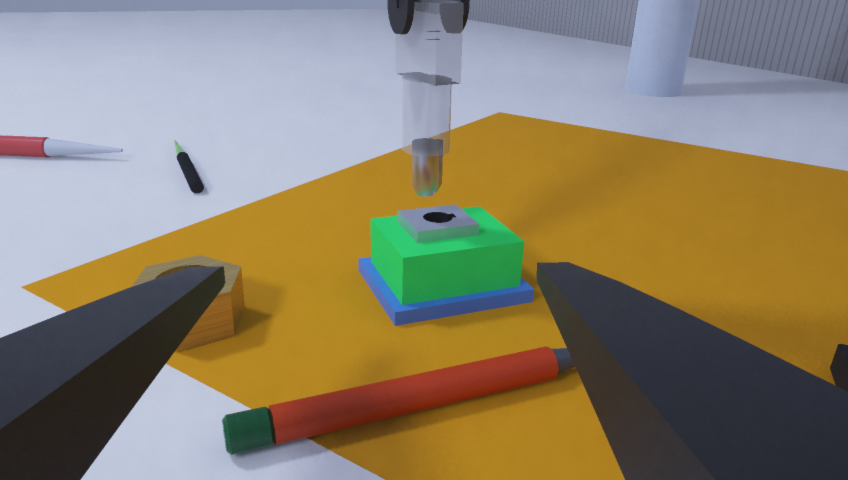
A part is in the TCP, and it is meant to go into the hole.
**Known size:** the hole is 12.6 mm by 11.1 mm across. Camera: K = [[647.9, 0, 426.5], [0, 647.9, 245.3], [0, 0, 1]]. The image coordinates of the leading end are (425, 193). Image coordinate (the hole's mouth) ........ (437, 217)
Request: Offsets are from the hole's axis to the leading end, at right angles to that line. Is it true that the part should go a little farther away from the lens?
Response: Yes
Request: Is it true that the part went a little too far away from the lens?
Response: No
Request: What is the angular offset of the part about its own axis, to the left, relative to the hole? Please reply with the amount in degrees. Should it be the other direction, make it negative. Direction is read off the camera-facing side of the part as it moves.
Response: -9
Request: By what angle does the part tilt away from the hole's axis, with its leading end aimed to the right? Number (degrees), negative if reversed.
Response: 1
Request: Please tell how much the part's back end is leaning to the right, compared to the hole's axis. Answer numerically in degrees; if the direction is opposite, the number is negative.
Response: -1
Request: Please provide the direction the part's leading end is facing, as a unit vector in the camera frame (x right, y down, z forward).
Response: [-0.02, 0.92, 0.40]
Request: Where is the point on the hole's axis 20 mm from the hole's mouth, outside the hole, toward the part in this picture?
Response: (440, 165)
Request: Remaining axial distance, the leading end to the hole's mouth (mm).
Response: 9.9 mm
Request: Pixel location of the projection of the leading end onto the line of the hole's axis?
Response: (438, 192)
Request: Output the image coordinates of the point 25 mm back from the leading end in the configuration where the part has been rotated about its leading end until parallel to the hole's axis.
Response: (427, 126)
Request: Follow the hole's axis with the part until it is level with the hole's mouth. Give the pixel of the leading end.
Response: (424, 218)
